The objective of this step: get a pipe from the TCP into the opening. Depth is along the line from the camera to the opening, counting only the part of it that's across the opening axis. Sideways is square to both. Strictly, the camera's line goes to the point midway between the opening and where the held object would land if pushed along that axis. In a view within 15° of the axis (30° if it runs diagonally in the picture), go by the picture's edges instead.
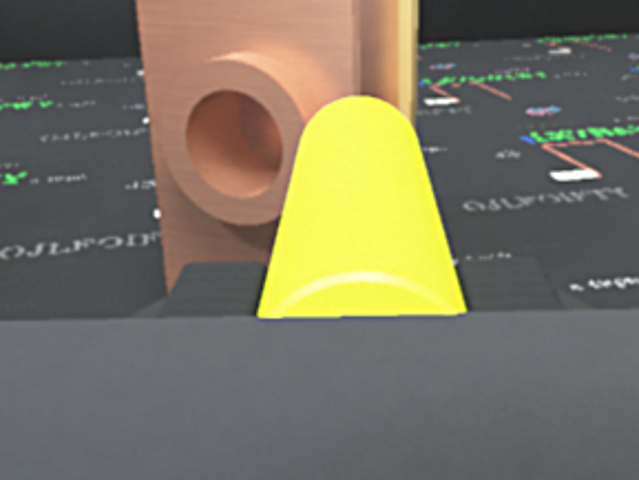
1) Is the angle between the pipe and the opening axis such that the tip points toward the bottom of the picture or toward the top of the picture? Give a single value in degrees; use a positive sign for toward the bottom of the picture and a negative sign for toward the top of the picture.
-11
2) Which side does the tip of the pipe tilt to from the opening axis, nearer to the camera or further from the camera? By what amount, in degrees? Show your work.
Tip at [359, 157]
50 mm back along its center line: [361, 257]
If it were straight, that would be at [224, 250]
The difference has a component of 100.7 px nearer to the camera
At about 6.35 px/mm, that's 100.7 / 6.35 = 15.9 mm
Its back end leans asin(15.9 / 50) = 19° that way, so its tip points further from the camera
Final answer: further, 19 degrees
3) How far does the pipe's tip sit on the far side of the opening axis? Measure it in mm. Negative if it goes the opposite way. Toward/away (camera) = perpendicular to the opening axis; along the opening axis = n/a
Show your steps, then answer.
Tip at [359, 157], opening at [233, 144]
Gap along the axis ≈ 7.6 mm
Pushed straight in, it lands at [373, 148]
Its miss has a component of 120.4 px nearer to the camera
Scale that way ≈ 4.36 px/mm
Offset = 120.4 / 4.36 = 27.6 mm
Final answer: -27.6
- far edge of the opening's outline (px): [194, 167]
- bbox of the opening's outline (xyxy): [185, 89, 282, 197]
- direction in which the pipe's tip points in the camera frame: [-0.02, -0.37, 0.93]
